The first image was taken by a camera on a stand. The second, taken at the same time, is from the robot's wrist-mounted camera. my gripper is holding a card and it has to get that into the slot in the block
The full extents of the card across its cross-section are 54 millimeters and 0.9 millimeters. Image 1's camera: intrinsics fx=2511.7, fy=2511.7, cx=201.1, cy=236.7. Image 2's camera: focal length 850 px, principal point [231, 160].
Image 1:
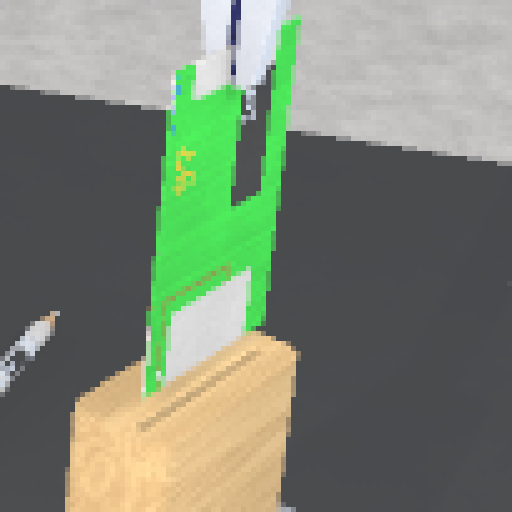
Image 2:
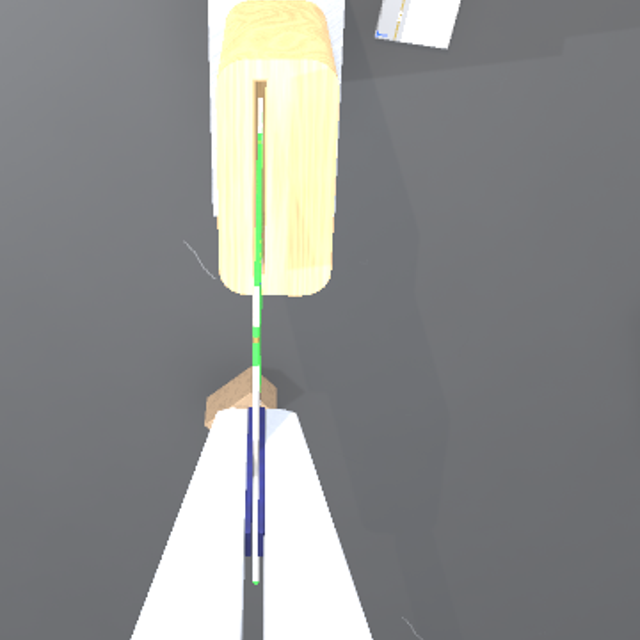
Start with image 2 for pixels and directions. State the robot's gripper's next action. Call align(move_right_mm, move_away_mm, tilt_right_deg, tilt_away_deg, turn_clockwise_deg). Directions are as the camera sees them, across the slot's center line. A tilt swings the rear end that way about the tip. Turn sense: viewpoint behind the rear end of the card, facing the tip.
align(-0.1, 0.0, 0, 0, 0)
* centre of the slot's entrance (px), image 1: [201, 385]
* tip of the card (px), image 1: [204, 359]
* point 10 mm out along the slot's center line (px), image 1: [205, 351]
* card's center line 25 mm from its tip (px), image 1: [213, 271]
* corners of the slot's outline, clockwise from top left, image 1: [133, 425], [256, 345], [265, 349], [142, 429]
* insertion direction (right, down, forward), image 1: [-0.10, 0.89, 0.44]
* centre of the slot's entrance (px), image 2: [260, 184]
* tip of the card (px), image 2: [260, 199]
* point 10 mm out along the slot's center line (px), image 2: [259, 203]
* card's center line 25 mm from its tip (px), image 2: [259, 254]
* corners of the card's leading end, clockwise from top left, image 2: [258, 102], [262, 102], [262, 285], [258, 285]
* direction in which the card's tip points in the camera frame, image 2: [0.04, -0.44, 0.89]
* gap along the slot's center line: 7.6 mm
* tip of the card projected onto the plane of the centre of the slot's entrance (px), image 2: [260, 184]
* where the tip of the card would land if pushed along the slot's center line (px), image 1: [201, 385]
